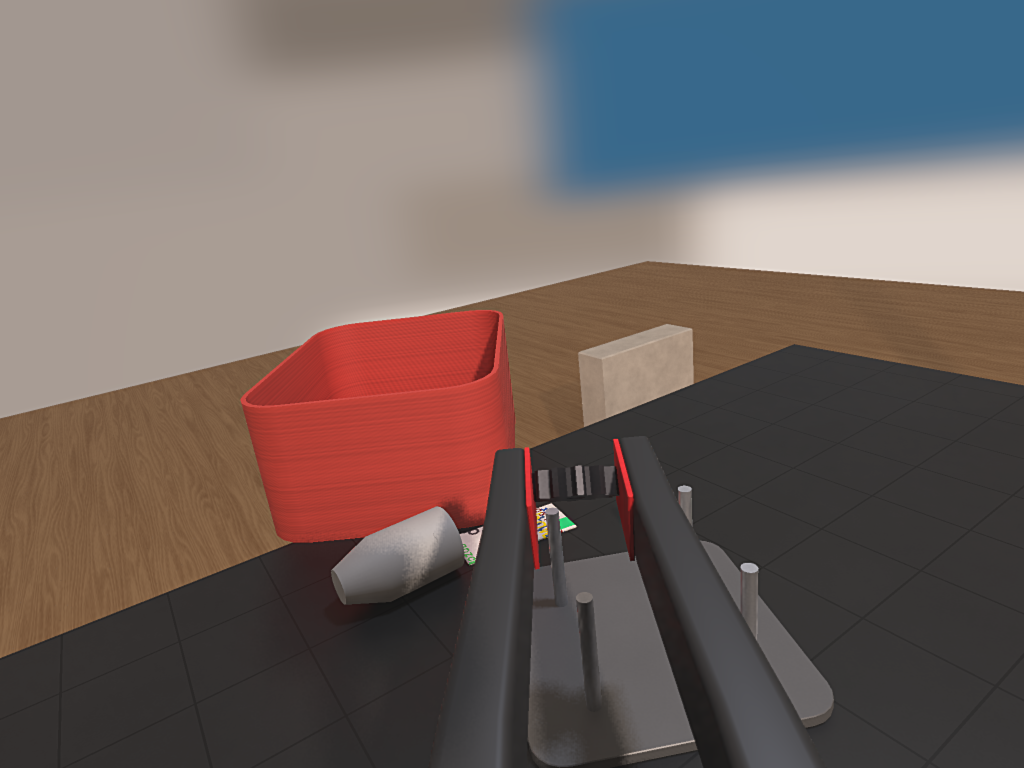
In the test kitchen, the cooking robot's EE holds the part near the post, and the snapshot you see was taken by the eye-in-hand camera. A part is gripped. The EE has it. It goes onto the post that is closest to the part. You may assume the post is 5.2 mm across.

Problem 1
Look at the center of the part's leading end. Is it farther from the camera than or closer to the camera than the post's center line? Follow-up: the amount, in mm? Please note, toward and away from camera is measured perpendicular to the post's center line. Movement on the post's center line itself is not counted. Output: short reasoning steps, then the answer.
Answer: Lower end at (575,498), post at (584,597)
Gap along the axis ≈ 34.7 mm
Pushed straight on, it lands at (584,597)
Its miss has a component of 0.0 px farther from the camera
Scale that way ≈ 2.11 px/mm
Offset = 0.0 / 2.11 = 0.0 mm
Answer: 0.0 mm
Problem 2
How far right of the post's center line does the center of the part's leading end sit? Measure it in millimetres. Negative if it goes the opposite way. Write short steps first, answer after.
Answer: Lower end at (575,498), post at (584,597)
Gap along the axis ≈ 34.7 mm
Pushed straight on, it lands at (584,597)
Its miss has a component of 0.2 px right
Scale that way ≈ 3.26 px/mm
Offset = 0.2 / 3.26 = 0.1 mm
Answer: +0.1
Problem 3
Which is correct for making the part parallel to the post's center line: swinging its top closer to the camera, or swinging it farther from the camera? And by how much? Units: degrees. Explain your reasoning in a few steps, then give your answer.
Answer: If it were straight, the part would be seen about 60° from end-on
It's seen about 94° from end-on
Its top leans 94 - 60 = 34° farther from the camera, so its lower end points closer to the camera
Answer: closer, 34°
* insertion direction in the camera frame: [0.11, 0.94, 0.33]
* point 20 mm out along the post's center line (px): (579,541)
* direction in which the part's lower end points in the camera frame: [0.06, 0.97, -0.24]
